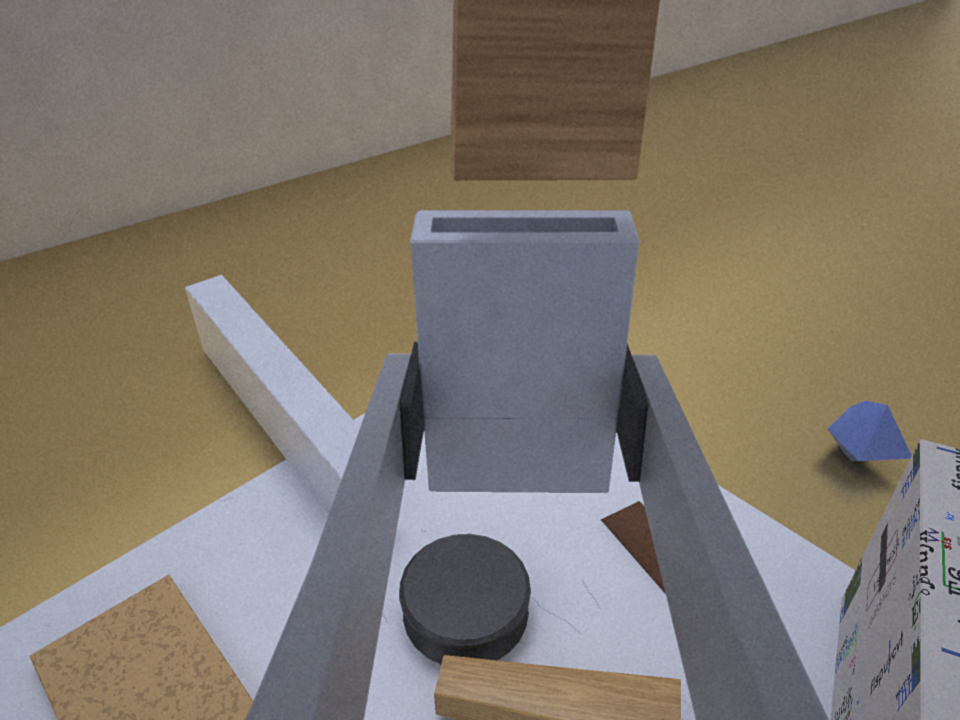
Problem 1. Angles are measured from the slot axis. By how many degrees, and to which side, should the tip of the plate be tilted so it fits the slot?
2° to the right
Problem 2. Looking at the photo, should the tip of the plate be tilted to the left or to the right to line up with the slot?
To the right.
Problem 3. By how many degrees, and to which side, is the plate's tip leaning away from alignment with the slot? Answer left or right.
2 degrees, left
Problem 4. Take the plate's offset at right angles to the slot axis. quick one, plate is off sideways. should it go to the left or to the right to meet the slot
to the left
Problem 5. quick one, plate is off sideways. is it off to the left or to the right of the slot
to the right
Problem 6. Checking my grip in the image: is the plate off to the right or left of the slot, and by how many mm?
Right, 3.0 mm
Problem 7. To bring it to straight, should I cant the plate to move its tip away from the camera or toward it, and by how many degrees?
Tip away from the camera, 9°
